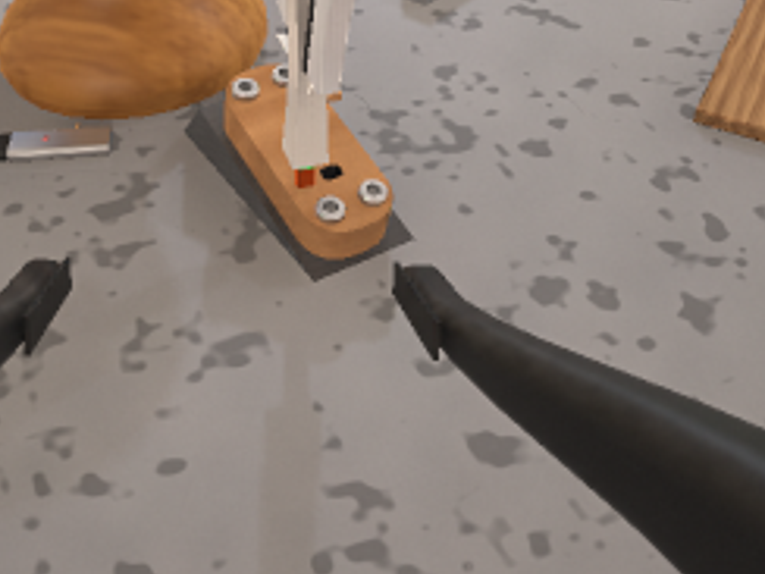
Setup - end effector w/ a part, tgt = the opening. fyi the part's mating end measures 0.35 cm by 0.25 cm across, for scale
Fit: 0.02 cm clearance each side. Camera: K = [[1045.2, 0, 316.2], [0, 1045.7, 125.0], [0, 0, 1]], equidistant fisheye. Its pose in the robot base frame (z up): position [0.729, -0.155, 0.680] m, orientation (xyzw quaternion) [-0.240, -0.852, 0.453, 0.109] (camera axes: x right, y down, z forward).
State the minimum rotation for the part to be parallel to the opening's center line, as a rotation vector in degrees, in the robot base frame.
[-8, 0, 0]
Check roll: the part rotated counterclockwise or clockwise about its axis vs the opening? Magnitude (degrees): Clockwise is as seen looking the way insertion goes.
Can't tell exactly from this view: somewhere between 52 degrees clockwise and 0 degrees. I'd look again from closer, or from another side.
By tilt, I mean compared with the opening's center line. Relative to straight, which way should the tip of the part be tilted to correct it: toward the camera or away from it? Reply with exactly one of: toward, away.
away
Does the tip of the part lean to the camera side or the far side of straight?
It leans to the camera side, by 6°.
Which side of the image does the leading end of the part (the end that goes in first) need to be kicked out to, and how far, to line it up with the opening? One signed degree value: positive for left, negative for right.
5°
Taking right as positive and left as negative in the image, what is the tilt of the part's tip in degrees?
5°
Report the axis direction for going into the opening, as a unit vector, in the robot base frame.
[0.00, -0.26, -0.97]
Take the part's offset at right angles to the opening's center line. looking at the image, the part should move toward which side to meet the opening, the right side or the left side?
the right side
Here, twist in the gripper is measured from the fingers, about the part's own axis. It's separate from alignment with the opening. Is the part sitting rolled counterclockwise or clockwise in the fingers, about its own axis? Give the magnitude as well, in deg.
Can't tell exactly from this view: probably between 30 degrees clockwise and 22 degrees counterclockwise. I'd look again from closer, or from another side.
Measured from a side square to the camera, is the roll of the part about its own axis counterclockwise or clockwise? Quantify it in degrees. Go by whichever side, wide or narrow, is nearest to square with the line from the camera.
Hard to tell from this view: probably between 20 degrees clockwise and 32 degrees counterclockwise. A closer look or another angle would help.
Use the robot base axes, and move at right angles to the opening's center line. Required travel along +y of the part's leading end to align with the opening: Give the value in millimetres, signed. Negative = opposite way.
-0.3
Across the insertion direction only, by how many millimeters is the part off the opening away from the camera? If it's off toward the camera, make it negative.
-4.0 mm
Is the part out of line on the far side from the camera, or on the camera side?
On the camera side, 4.0 mm.
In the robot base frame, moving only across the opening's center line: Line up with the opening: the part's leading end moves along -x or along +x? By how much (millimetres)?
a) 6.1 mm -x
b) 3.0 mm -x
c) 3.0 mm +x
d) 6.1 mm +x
a
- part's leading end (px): (304, 183)
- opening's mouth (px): (331, 172)
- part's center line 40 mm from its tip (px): (309, 5)
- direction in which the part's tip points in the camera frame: [-0.03, 0.76, 0.65]
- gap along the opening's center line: 0.3 mm
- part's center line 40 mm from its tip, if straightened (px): (326, 24)
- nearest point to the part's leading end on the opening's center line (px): (331, 171)
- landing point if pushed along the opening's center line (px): (304, 184)
